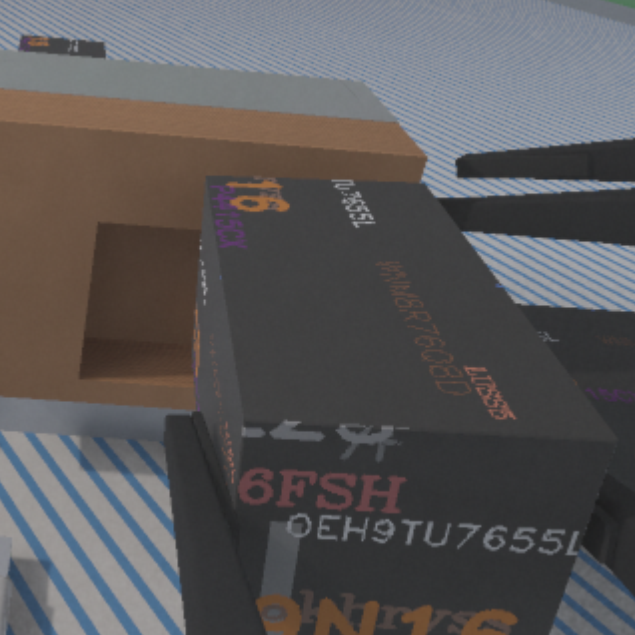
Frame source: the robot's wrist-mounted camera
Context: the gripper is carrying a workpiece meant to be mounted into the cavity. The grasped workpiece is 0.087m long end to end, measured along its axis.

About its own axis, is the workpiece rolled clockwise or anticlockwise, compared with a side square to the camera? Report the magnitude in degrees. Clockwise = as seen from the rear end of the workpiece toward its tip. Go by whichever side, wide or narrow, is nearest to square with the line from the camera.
clockwise, 22°

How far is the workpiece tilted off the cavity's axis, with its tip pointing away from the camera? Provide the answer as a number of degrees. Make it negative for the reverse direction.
5

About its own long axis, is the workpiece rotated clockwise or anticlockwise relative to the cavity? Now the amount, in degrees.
anticlockwise, 5°

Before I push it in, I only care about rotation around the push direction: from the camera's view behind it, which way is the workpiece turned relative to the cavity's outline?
Counterclockwise

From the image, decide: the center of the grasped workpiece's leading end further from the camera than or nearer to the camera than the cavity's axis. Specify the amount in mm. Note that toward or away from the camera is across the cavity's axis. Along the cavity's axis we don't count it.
nearer, 12.4 mm

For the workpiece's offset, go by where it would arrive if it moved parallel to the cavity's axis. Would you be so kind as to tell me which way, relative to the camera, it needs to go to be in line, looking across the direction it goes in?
Away from the camera
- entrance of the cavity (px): (181, 312)
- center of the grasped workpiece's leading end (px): (301, 272)
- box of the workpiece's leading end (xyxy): [191, 174, 424, 363]
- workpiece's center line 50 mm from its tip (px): (344, 404)
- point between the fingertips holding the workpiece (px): (342, 427)
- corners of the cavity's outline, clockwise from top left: (97, 221), (295, 237), (256, 392), (78, 379)
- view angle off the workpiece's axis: 30°
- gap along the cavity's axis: 15.9 mm
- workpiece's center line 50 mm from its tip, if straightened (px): (366, 418)
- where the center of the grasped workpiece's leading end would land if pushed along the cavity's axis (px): (285, 239)
